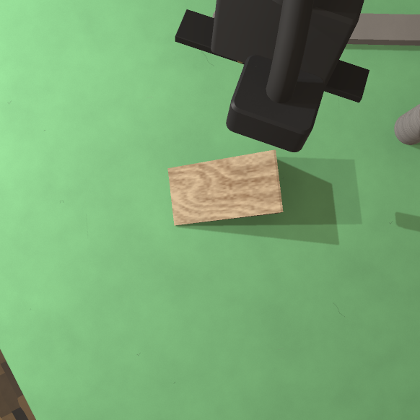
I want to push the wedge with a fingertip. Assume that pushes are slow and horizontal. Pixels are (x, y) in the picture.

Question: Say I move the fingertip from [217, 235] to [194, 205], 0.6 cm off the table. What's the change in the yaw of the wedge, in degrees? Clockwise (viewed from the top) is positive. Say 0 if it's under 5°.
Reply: 25
